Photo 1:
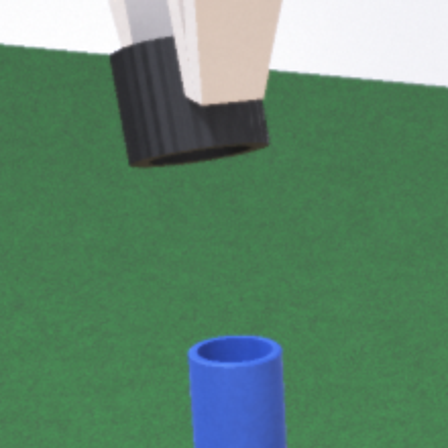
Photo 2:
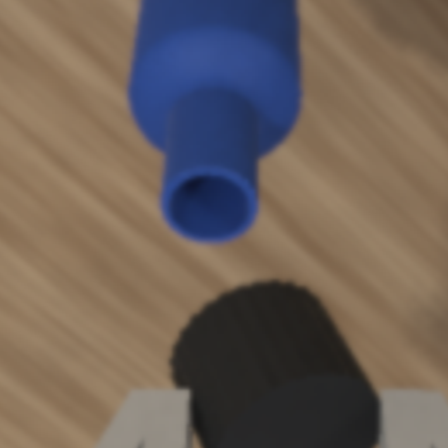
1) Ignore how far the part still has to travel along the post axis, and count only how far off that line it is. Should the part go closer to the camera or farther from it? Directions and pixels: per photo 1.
Closer
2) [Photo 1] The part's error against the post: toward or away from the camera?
Away
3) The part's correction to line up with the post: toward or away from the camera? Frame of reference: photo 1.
Toward
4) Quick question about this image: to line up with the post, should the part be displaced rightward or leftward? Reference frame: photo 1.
It should be displaced rightward.
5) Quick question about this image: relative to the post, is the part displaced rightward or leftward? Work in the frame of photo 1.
It's displaced leftward.
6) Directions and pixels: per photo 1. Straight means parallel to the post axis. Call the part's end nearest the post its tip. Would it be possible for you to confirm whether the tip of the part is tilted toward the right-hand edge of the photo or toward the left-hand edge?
It is tilted toward the right-hand edge.
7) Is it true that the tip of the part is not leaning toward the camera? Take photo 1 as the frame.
No
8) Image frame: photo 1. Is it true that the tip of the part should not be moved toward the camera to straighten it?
Yes
